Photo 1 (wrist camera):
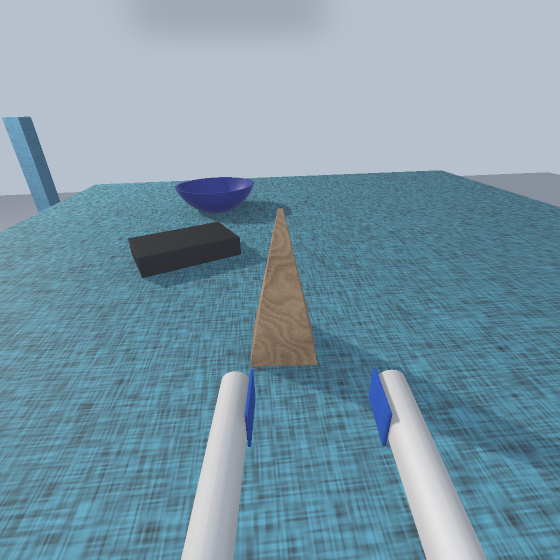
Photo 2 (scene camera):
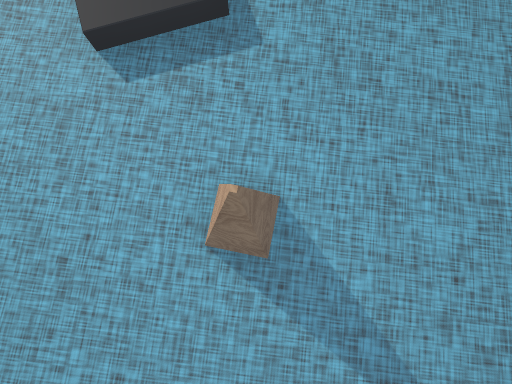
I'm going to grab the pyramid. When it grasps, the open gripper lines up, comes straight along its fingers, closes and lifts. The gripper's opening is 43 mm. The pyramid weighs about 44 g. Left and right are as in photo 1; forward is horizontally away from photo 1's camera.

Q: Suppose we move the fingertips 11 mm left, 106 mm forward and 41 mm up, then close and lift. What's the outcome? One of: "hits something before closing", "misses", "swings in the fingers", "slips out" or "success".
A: success

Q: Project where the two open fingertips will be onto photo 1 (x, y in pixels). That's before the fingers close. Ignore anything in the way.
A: (245, 202) and (316, 200)

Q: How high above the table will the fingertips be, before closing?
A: 102 mm

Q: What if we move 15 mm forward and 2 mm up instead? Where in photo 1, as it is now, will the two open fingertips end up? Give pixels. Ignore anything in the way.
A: (256, 352) and (361, 351)

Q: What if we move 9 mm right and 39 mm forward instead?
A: (279, 322) and (369, 321)

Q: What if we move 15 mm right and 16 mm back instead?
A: (298, 421) and (430, 420)

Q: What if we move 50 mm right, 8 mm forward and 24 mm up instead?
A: (390, 315) and (512, 313)
